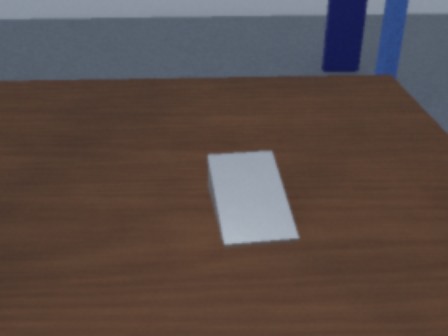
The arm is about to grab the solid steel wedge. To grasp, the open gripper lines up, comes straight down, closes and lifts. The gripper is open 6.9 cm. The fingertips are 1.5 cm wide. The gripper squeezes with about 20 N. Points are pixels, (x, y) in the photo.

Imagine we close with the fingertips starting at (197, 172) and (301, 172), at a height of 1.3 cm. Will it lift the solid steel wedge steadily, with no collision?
Yes
